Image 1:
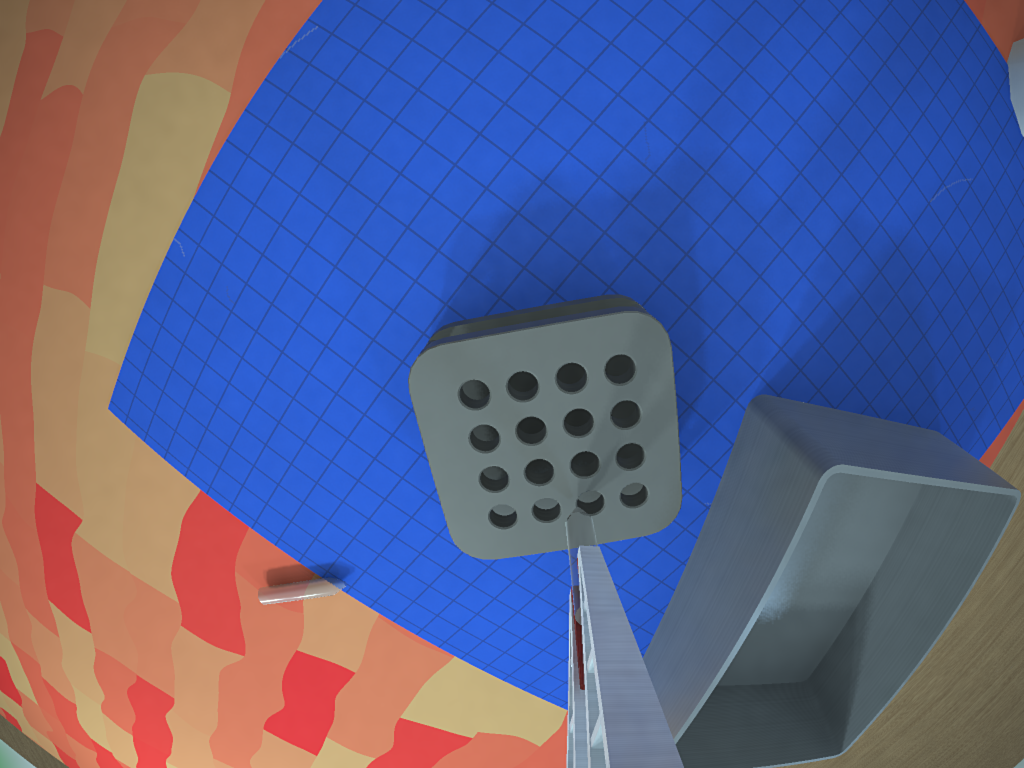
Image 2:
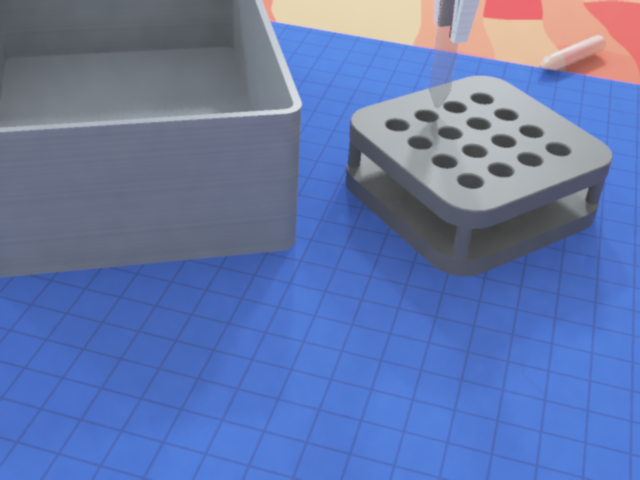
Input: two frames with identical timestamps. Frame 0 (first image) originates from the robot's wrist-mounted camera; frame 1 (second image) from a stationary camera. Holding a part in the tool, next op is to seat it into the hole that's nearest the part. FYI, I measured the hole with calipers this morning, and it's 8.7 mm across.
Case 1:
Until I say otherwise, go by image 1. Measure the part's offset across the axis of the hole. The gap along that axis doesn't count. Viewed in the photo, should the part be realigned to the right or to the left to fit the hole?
Right

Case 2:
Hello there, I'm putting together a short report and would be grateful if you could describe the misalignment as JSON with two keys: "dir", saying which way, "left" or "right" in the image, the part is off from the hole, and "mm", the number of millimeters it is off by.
{"dir": "left", "mm": 4.5}

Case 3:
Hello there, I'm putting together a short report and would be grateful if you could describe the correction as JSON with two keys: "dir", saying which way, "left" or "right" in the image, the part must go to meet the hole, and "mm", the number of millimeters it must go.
{"dir": "right", "mm": 4.5}
